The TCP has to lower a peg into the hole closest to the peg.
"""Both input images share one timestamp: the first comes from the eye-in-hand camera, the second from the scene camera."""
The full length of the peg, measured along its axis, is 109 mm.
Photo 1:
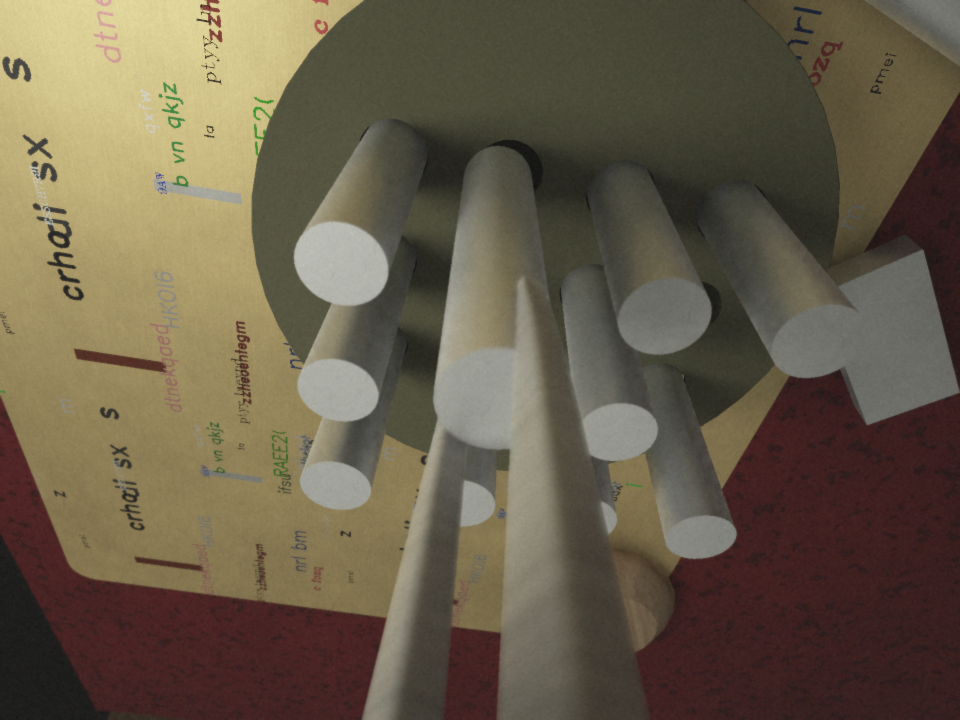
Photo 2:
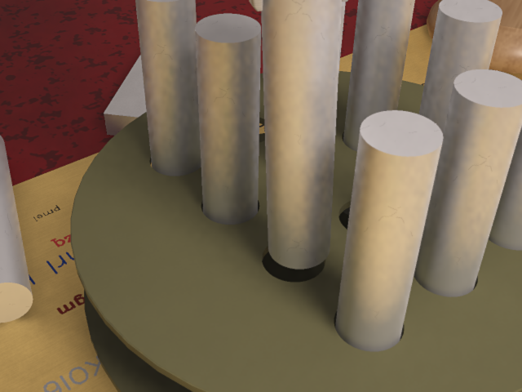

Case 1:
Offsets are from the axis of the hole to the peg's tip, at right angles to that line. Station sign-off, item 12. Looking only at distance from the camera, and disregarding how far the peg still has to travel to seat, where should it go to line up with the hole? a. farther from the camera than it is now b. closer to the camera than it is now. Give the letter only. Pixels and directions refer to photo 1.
a
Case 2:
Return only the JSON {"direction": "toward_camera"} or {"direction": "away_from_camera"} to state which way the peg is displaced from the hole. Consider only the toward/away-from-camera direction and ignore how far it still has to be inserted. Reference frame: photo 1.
{"direction": "toward_camera"}
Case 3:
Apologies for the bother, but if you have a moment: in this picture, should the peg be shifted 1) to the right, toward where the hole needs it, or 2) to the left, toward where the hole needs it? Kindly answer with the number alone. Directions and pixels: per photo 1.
1
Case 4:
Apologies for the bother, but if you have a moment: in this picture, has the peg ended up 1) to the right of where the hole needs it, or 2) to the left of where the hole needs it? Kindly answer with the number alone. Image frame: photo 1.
2
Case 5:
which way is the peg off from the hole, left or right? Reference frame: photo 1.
left
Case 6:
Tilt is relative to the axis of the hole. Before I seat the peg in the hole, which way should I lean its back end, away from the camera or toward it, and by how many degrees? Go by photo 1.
Away from the camera, by 2.4 degrees.
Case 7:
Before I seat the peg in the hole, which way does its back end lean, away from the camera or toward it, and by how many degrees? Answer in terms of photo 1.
Toward the camera, by 2.4 degrees.
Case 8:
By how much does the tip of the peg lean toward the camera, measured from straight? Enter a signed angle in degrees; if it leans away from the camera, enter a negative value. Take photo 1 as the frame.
-2.4°
